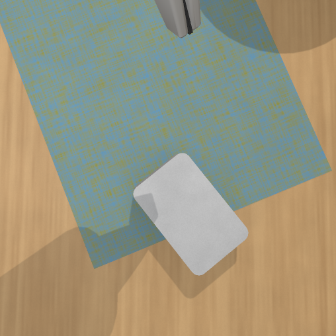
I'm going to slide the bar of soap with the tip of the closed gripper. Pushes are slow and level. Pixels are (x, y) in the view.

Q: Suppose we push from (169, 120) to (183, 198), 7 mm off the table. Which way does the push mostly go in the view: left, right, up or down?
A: down

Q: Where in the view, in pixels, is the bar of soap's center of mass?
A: (188, 210)

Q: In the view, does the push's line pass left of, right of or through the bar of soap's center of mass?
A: Through it

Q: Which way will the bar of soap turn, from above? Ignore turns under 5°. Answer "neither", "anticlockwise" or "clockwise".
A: neither
